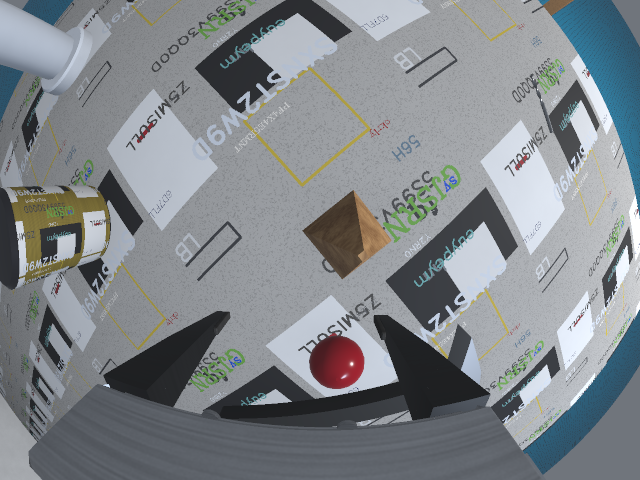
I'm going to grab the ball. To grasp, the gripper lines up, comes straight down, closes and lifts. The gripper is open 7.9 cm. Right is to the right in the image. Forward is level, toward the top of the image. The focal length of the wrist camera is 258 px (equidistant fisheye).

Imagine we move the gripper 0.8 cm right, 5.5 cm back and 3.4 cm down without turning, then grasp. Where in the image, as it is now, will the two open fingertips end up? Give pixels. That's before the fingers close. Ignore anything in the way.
(263, 360) and (369, 361)

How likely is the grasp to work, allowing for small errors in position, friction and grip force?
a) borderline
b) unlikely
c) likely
c

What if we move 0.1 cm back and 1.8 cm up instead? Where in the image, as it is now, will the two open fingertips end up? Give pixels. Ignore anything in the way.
(219, 331) and (380, 335)

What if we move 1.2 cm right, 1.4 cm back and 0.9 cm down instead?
(256, 330) and (388, 331)

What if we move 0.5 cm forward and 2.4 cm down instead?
(241, 291) and (366, 293)

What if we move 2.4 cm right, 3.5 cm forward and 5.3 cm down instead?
(283, 238) and (393, 239)
